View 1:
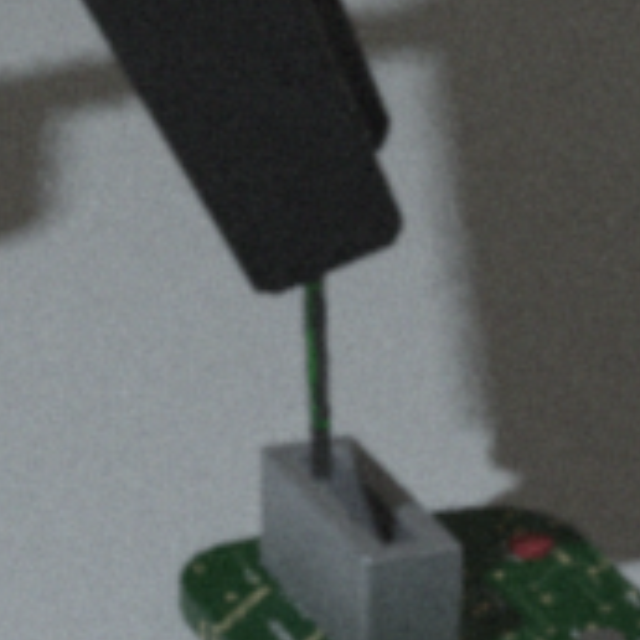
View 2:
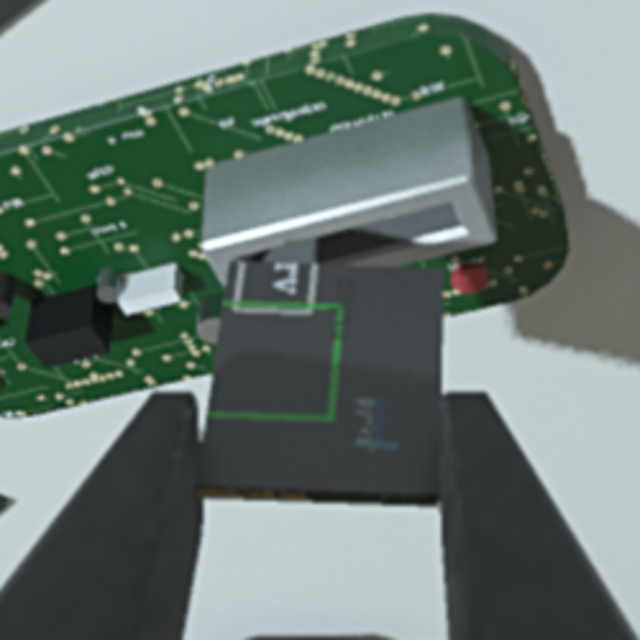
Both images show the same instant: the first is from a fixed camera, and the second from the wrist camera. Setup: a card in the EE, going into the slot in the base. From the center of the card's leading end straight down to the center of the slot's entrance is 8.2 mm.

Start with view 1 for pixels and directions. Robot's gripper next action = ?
Swing the card's back end 2 degrees to the right and 4 degrees away from the viewer, pivoting on its leading end. Twist it 19 degrees anticlockwise, as seen from its back end. Shift the card 0.0044 m to the right and 0.0015 m away from the viewer. Then guide it straight in.
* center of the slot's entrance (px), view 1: [359, 494]
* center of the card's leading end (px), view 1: [319, 429]
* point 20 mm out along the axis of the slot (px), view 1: [360, 322]
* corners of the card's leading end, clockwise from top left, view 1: [305, 381], [324, 380], [332, 480], [313, 480]
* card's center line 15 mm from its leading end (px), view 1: [314, 303]
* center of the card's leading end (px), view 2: [337, 270]
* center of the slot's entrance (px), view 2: [349, 245]
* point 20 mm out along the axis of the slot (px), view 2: [351, 377]
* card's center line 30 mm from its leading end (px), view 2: [318, 482]
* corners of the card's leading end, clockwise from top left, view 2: [229, 260], [445, 267], [444, 280], [230, 273]
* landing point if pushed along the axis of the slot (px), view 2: [336, 218]
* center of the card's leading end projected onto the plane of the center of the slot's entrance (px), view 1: [318, 499]
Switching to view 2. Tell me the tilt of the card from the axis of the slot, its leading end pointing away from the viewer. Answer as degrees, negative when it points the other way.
2
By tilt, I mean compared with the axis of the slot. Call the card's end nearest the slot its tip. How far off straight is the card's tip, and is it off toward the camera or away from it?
2°, away from the camera
